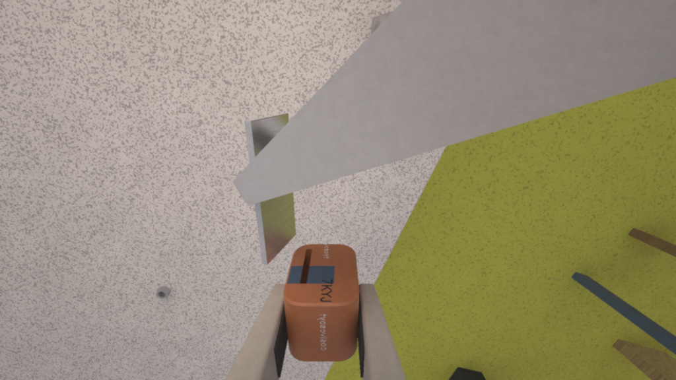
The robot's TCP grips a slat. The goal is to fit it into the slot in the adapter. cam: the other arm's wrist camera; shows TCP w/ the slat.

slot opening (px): [306, 264]
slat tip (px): [280, 248]
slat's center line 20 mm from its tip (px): [276, 200]
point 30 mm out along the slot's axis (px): [302, 194]
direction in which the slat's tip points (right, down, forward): [-0.01, 0.93, 0.38]
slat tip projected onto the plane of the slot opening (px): [282, 265]
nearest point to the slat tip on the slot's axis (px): [305, 248]

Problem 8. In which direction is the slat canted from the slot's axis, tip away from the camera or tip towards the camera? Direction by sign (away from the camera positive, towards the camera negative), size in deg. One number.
0

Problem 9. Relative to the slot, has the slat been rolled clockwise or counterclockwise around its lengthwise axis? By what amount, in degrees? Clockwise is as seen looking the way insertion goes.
clockwise, 20°

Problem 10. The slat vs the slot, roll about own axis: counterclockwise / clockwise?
clockwise

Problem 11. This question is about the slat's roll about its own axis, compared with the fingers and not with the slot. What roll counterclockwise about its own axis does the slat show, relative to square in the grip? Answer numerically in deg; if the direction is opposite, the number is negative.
0
